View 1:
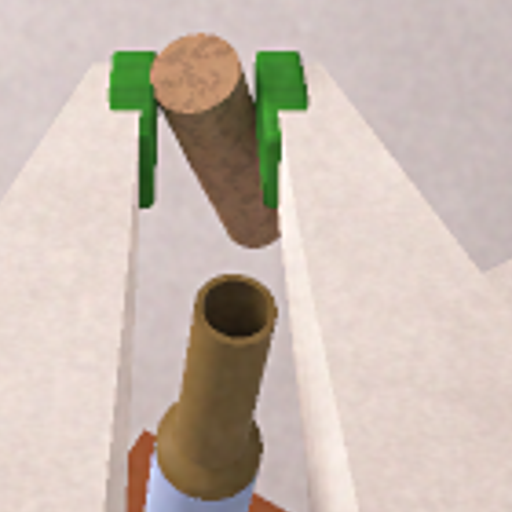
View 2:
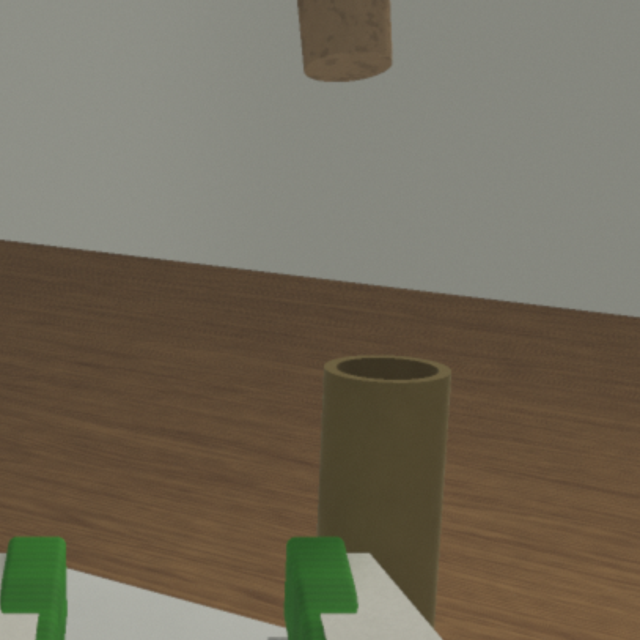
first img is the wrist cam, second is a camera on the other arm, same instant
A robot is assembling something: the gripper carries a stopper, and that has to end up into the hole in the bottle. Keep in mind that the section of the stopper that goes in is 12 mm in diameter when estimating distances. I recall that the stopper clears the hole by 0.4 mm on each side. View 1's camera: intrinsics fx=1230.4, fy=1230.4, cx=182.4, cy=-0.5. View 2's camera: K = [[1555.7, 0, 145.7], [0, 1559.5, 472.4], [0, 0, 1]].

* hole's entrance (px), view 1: (236, 308)
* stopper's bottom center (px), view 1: (256, 218)
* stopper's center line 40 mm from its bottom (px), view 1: (202, 91)
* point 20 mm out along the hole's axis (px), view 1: (248, 244)
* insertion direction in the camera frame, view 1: [-0.09, 0.74, 0.67]
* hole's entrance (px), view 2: (387, 368)
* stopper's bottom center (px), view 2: (348, 67)
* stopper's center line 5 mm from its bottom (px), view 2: (345, 26)
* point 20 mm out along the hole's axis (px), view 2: (396, 206)
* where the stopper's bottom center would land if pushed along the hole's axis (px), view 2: (334, 361)
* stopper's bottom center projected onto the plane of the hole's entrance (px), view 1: (231, 340)
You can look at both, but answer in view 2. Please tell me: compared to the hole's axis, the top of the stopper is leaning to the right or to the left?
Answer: left
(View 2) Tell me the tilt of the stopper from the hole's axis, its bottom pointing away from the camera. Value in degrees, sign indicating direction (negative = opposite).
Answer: -21
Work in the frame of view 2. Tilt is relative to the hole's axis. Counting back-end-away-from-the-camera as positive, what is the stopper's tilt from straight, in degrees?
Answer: 21 degrees
